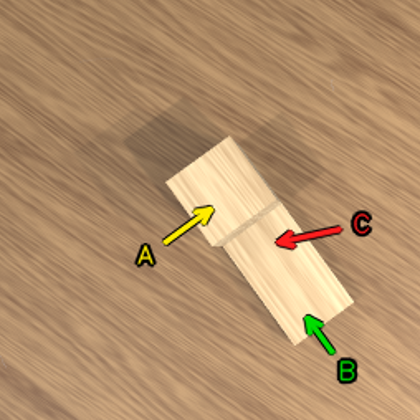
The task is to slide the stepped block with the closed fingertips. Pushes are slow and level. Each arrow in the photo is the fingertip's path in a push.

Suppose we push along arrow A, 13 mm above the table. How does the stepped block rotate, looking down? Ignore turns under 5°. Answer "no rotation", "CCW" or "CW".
CW
